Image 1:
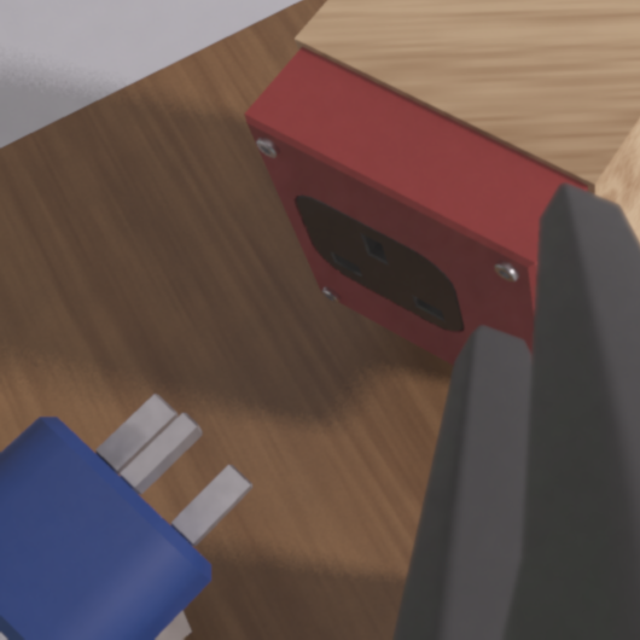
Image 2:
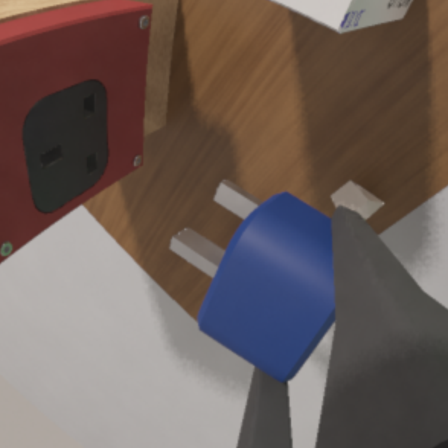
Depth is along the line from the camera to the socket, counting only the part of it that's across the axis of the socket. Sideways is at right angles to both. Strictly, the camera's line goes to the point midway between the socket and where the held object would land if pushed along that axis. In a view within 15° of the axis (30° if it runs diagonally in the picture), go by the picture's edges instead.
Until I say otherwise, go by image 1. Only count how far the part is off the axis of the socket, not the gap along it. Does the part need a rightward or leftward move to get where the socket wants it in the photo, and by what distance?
Rightward, 9.5 mm
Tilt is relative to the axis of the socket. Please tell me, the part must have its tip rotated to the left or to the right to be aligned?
To the left.
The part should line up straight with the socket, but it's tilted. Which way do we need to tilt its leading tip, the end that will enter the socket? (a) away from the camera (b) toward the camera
a
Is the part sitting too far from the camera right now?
Yes
